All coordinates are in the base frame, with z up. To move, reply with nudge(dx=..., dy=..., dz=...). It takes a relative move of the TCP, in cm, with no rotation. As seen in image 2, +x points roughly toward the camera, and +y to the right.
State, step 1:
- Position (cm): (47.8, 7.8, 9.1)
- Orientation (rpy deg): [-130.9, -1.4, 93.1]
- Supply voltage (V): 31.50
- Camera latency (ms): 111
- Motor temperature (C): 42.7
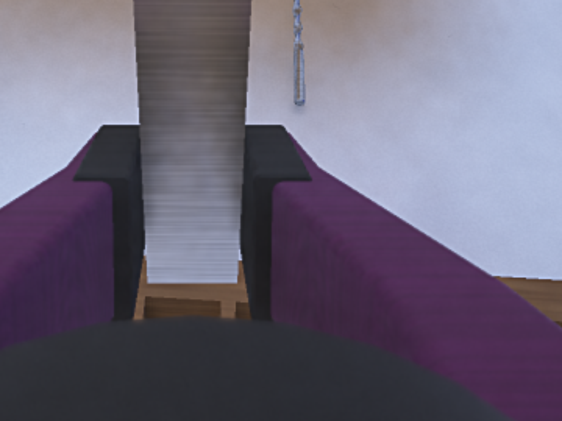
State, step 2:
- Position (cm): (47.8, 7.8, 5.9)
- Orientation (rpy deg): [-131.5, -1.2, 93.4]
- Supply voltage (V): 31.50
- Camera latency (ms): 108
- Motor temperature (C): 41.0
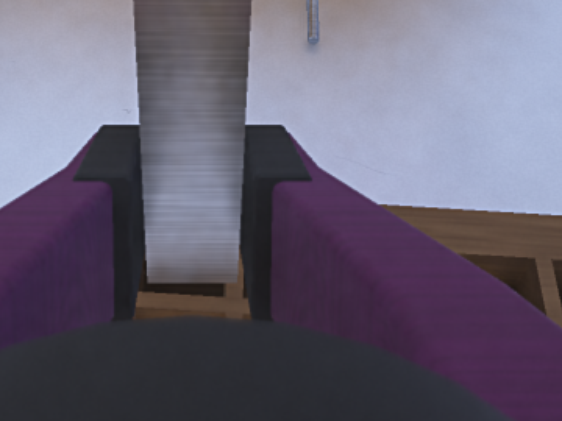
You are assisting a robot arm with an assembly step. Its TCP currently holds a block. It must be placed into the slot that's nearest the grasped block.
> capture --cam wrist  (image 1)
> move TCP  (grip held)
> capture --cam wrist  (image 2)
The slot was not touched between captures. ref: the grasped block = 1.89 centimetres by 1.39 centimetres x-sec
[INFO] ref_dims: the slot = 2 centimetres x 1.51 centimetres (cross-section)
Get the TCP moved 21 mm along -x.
nudge(dx=-2.1, dy=0.0, dz=0.0)
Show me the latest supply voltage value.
31.50 V
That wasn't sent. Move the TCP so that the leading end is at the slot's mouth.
nudge(dx=-0.4, dy=-0.2, dz=-1.1)
